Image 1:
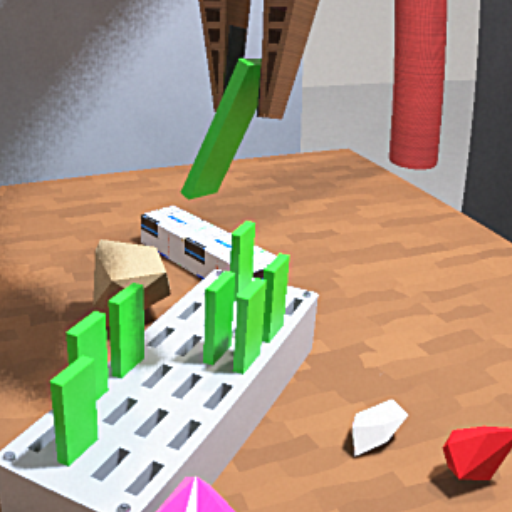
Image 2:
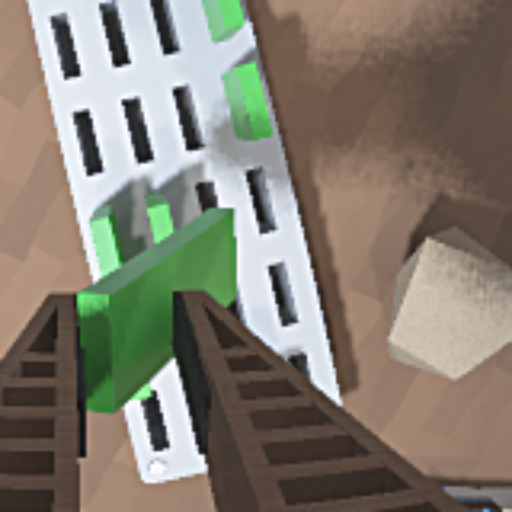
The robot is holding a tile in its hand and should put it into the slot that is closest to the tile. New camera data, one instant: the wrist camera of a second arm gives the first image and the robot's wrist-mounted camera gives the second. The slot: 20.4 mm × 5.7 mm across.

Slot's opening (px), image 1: (188, 345)
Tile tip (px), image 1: (198, 193)
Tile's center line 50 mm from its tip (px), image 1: (244, 94)
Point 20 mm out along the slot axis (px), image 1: (189, 309)
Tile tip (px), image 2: (224, 252)
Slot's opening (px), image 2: (211, 214)
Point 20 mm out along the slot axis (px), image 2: (217, 220)
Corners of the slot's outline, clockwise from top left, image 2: (194, 184), (212, 179), (228, 243), (209, 248)
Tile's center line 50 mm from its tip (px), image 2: (134, 324)
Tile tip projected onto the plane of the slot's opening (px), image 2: (197, 217)
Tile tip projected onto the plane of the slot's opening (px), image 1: (196, 347)
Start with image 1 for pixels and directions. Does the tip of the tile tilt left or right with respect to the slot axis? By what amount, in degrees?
Left, 22°
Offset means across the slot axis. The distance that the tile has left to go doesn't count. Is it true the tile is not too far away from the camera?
Yes
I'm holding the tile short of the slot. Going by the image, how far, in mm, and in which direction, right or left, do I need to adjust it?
4 mm, left
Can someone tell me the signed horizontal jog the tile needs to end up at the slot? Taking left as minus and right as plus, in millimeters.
-4 mm
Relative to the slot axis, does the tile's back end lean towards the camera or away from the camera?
Towards
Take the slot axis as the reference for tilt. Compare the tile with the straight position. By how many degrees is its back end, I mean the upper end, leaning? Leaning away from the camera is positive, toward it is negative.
-10°
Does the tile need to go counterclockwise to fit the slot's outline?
Yes
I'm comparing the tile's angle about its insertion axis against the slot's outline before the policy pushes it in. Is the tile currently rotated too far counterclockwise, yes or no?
No.
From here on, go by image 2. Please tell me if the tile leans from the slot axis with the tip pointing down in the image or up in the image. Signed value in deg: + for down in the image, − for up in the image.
-7
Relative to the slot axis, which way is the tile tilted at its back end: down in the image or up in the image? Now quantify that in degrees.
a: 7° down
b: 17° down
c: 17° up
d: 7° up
a
